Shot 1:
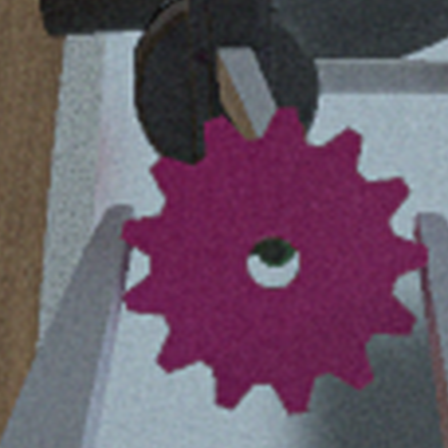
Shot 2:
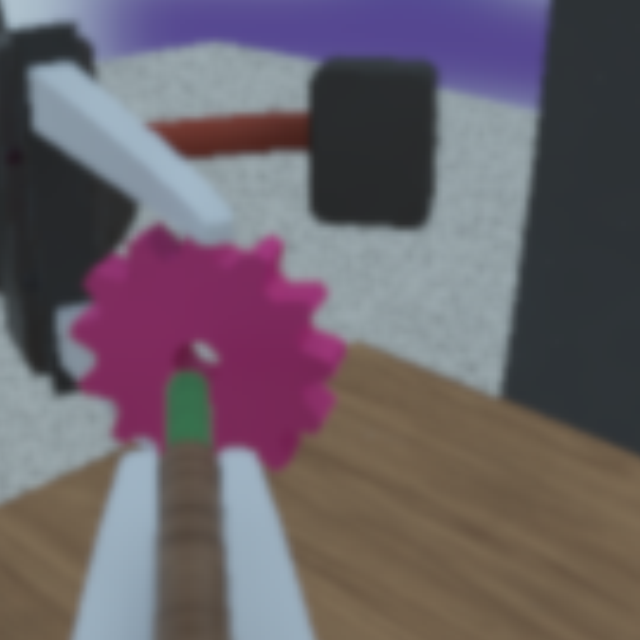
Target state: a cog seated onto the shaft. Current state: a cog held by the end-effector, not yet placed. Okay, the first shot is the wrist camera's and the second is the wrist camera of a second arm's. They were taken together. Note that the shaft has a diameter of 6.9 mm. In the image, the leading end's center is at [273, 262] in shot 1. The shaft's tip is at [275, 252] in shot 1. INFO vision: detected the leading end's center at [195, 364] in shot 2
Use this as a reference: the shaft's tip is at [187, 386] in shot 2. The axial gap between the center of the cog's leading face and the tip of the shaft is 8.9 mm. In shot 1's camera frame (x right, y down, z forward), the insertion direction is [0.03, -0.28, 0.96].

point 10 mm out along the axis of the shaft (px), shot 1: [272, 272]
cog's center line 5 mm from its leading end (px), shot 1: [273, 261]
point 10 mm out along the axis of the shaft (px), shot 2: [187, 363]
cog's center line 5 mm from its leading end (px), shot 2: [205, 352]
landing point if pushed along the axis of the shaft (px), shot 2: [196, 385]
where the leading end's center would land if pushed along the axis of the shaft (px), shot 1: [275, 244]
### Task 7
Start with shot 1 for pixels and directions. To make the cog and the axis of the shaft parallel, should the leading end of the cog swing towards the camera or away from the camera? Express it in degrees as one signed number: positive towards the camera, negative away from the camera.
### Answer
21
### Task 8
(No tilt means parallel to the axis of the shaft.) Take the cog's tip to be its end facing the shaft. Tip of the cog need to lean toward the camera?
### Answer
Yes
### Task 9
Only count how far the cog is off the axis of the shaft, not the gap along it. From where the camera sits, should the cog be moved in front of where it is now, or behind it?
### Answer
behind
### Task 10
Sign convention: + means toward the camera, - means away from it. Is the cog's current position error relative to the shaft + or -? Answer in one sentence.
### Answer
The error is +.
